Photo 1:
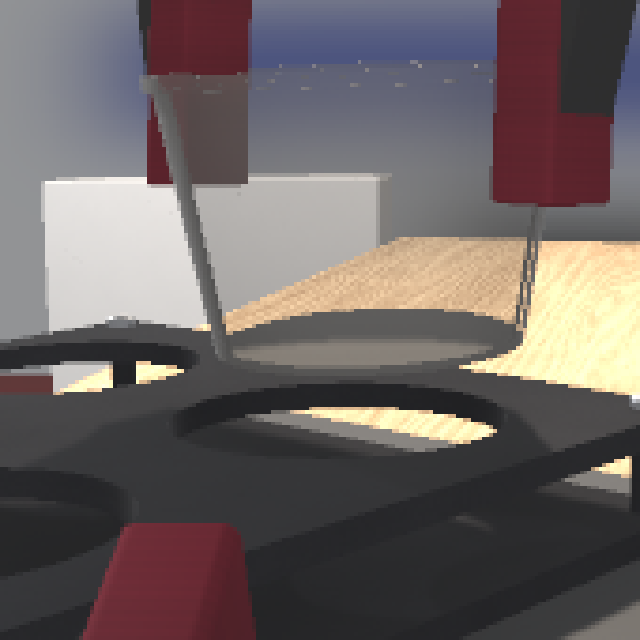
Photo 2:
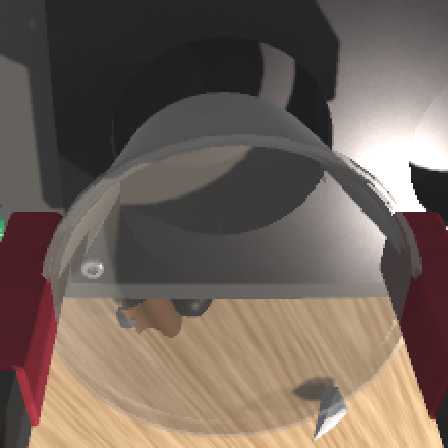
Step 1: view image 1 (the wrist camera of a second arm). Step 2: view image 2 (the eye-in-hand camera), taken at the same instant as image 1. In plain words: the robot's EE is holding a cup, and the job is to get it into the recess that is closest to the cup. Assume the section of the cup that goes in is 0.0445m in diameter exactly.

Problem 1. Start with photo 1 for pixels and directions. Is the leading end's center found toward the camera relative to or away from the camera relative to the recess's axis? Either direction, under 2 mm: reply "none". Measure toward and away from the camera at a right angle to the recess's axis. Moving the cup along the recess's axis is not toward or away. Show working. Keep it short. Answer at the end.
Photo 1: leading end at x=369, y=341, recess at x=337, y=416
Photo 2: leading end at x=221, y=192, recess at x=222, y=143
Let g be the gap along the axis, d the offset away from photo 1's camera, and s the offset to the right in photo 1
s ≈ 4.8 mm
In photo 1 it looks 10.6 mm out along the axis: 0.98 g + 0.22 d = 10.6
In photo 2 it looks 10.1 mm out along the axis: 0.46 g + 0.72 d + 0.52 s = 10.1
Solving: g = 9.9 mm, d = 4.3 mm
=> Away
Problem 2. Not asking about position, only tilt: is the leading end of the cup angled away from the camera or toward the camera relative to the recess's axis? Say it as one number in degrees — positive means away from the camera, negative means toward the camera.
2
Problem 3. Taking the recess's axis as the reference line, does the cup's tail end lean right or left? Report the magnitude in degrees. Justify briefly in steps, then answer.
Leading end at x=369, y=341
30 mm back along its center line: x=362, y=133
If it were straight, that would be at x=368, y=132
The difference has a component of 6.4 px left
At about 7.13 px/mm, that's 6.4 / 7.13 = 0.9 mm
Its tail end leans asin(0.9 / 30) = 2° that way, so its leading end points right
=> Left, 2°
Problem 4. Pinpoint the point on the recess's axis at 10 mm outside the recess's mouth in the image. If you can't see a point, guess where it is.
x=336, y=347
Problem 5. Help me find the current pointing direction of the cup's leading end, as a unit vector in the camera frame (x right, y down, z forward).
[0.01, 0.94, 0.33]
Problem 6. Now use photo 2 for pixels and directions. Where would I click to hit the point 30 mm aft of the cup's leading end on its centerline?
x=230, y=277
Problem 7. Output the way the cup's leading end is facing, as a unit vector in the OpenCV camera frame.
[0.00, -0.51, 0.86]
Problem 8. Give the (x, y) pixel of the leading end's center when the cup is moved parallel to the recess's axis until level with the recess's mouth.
x=219, y=169
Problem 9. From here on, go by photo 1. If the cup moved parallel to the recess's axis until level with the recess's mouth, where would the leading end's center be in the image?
x=370, y=409
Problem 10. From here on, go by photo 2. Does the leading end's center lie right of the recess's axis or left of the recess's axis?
Left
